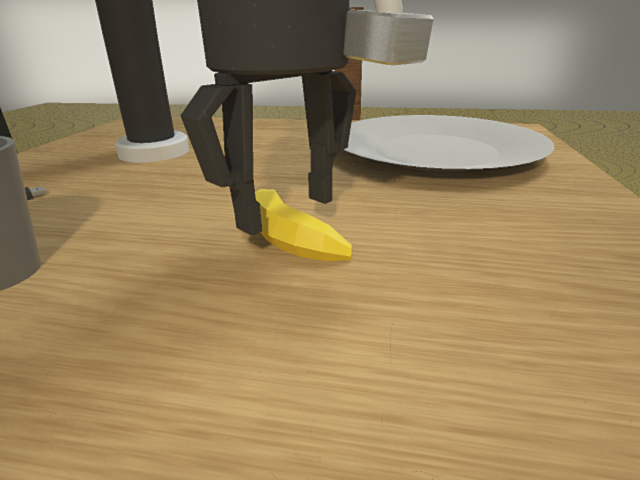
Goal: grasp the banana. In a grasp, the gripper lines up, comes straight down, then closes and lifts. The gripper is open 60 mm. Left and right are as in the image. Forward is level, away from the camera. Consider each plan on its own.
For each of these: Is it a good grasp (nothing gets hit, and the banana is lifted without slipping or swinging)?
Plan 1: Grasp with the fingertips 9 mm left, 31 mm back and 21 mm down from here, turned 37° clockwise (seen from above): No
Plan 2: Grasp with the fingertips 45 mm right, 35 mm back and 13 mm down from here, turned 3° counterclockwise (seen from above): No
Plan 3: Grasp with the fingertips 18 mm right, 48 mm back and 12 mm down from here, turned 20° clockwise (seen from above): No
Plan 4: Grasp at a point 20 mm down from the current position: Yes
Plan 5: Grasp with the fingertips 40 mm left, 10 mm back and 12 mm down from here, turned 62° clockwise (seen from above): No
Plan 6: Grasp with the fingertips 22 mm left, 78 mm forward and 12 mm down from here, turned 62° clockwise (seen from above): No
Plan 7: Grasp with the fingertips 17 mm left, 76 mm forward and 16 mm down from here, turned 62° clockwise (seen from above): No
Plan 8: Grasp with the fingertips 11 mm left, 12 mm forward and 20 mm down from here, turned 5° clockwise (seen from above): Yes
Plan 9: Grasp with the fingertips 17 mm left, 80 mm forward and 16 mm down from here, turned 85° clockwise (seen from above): No
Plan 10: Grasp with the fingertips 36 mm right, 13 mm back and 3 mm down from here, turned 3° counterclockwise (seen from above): No
